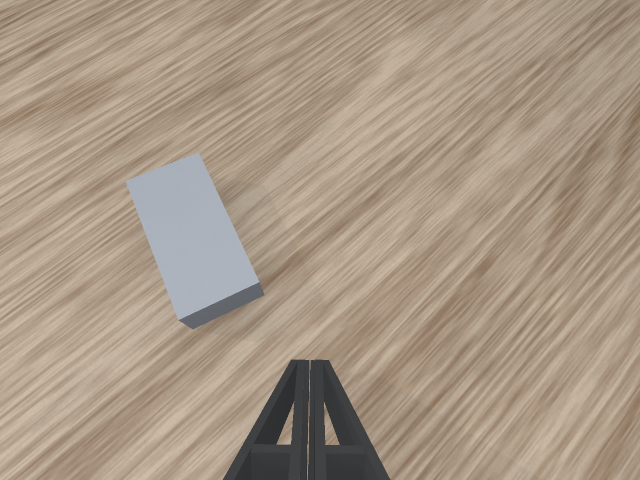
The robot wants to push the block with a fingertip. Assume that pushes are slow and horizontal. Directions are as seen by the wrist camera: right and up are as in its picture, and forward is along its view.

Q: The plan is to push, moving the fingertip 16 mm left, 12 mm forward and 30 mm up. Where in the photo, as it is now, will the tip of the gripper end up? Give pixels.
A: (255, 257)

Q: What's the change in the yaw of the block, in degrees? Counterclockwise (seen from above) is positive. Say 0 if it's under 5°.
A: 15

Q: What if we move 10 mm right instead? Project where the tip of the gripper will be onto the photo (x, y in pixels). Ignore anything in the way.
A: (350, 375)

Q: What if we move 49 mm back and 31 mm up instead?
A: (300, 268)
